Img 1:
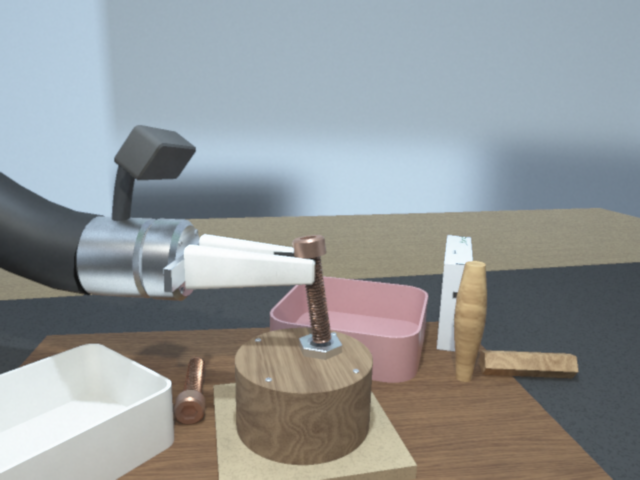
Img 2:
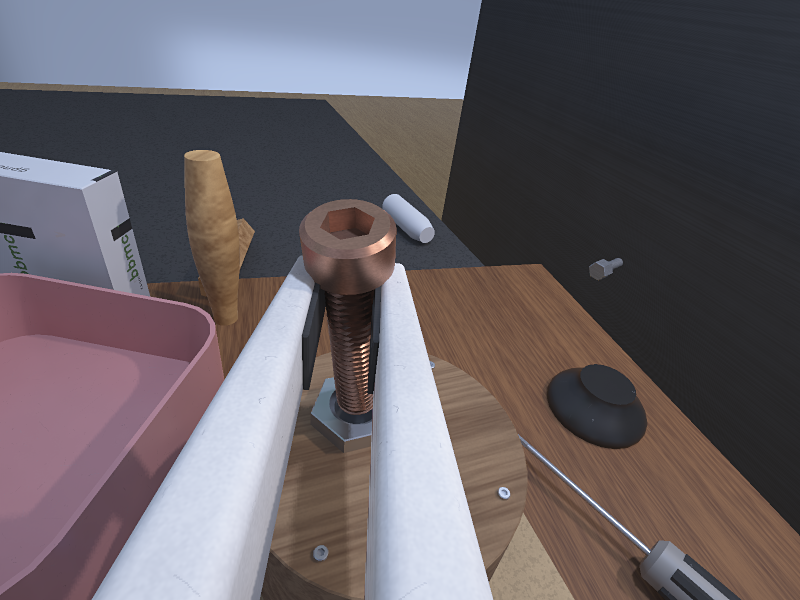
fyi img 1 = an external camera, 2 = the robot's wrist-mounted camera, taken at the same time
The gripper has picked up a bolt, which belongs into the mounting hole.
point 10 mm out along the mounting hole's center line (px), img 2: [358, 384]
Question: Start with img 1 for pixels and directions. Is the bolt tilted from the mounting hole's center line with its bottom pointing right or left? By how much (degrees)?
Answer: right, 9°
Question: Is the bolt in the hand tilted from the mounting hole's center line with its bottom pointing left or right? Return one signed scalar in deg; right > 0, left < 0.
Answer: 9
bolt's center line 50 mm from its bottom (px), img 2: [352, 308]
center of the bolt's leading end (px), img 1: [322, 339]
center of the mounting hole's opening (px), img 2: [356, 402]
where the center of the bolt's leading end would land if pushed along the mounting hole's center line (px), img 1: [322, 341]
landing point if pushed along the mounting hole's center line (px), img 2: [356, 400]
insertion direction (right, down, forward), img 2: [-0.11, 0.81, 0.57]
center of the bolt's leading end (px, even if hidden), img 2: [357, 397]
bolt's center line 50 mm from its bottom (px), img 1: [313, 278]
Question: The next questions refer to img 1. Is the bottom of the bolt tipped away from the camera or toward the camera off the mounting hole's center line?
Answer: toward
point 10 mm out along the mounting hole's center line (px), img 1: [320, 329]
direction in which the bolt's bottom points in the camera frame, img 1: [0.13, 0.98, 0.16]
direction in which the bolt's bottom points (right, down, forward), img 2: [-0.04, 0.71, 0.70]
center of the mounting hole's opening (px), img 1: [320, 341]
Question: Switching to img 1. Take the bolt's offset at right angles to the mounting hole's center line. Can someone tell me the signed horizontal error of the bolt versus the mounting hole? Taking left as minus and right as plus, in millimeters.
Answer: +1.2 mm
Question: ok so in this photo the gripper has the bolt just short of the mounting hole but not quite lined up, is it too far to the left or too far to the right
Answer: too far to the right
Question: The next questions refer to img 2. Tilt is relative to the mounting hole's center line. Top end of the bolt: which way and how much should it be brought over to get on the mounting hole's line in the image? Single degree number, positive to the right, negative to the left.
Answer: 4°
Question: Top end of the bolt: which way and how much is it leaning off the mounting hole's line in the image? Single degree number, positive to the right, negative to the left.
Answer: -4°
